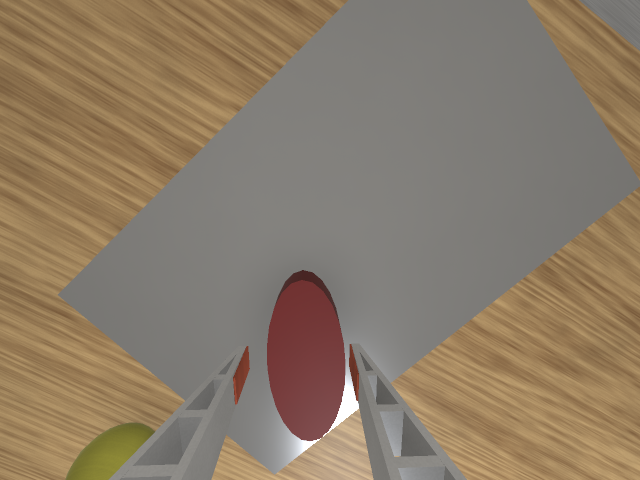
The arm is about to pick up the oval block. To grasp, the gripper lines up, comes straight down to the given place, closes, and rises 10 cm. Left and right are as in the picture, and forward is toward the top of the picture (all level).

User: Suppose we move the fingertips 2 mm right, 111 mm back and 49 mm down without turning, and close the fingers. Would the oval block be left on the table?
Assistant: Yes.

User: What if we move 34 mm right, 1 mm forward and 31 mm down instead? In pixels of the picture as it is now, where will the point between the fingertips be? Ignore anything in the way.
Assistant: (347, 326)

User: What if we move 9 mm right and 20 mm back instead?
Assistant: (313, 384)
